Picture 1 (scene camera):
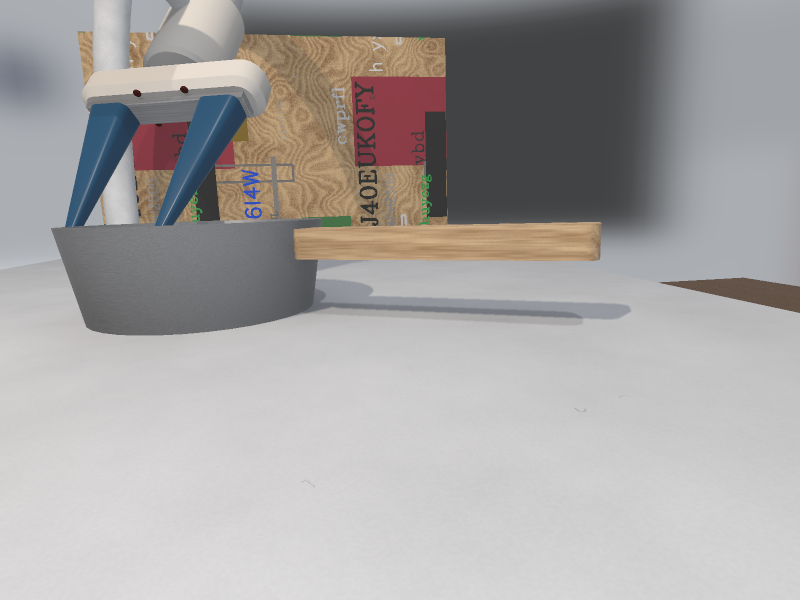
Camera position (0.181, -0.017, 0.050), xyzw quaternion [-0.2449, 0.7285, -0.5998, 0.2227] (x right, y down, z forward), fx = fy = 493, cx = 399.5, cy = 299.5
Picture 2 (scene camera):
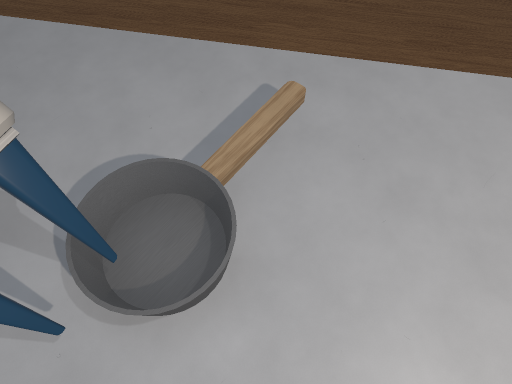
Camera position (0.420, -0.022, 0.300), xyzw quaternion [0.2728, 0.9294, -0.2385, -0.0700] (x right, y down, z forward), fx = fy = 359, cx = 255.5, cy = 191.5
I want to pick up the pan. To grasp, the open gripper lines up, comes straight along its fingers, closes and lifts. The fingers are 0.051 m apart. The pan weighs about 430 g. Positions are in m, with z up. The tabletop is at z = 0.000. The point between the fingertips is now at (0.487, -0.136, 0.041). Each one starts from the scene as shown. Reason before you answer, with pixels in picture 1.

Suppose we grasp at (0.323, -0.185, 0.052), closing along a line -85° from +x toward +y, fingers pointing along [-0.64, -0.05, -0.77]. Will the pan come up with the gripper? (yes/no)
Open fingertips: (350, 206) and (418, 205)
Their height above the table: 0.052 m
Way in: clear.
Between the pads: nothing. They close 0.010 m short of it.
Answer: no

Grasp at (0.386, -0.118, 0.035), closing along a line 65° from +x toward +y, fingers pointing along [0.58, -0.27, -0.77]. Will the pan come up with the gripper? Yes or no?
Open fingertips: (102, 257) and (235, 248)
Their height above the table: 0.035 m
Way in: a finger hits the pan at (236, 223).
Answer: No
